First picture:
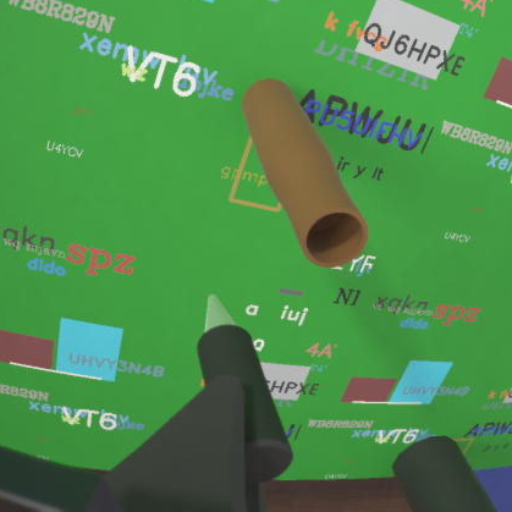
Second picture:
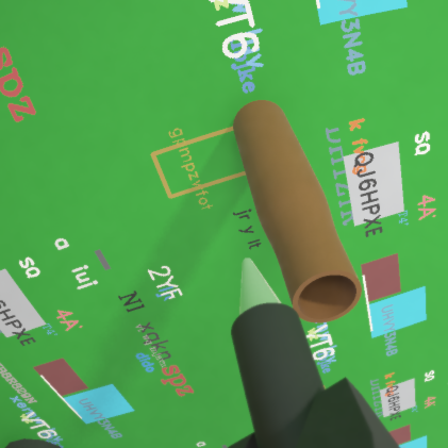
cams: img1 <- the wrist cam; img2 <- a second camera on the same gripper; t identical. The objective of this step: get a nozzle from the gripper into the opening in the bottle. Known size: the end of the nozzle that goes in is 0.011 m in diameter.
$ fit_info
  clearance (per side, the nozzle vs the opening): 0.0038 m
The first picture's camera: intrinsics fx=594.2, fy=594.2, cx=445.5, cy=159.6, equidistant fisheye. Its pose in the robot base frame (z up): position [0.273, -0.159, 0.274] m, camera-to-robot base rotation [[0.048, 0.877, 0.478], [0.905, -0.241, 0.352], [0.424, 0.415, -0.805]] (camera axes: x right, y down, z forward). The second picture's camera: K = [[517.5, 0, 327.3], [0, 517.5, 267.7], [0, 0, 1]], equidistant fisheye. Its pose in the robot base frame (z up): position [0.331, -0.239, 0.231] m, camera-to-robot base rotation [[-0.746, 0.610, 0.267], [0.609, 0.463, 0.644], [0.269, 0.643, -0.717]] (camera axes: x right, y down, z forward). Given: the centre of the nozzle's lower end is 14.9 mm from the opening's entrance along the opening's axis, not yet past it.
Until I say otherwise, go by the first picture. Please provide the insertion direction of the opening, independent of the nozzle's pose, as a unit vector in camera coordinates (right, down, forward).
[-0.42, -0.42, 0.80]
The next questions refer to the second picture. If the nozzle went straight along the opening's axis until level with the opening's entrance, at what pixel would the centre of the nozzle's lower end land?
(238, 224)
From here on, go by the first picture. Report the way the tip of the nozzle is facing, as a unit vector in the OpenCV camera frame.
[-0.46, -0.41, 0.79]
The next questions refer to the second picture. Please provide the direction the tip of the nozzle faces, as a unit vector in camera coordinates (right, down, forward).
[-0.29, -0.66, 0.69]
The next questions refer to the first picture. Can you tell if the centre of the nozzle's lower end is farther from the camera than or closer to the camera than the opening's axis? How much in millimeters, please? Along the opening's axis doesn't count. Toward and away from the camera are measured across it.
closer, 4.9 mm
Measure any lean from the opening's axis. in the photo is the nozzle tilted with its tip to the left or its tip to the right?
left
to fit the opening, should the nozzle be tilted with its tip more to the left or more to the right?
right
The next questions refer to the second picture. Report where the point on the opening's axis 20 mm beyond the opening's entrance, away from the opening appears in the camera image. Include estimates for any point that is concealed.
(346, 346)
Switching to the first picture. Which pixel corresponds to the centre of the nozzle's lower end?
(212, 297)
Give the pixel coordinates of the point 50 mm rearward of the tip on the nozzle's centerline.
(250, 432)
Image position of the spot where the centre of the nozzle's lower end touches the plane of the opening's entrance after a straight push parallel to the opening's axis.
(207, 267)
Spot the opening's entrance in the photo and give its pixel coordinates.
(335, 238)
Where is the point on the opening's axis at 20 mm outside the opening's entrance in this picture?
(354, 275)
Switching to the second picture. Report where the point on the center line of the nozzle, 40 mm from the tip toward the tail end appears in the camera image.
(287, 403)
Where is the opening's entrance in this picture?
(327, 297)
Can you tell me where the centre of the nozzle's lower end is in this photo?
(246, 261)
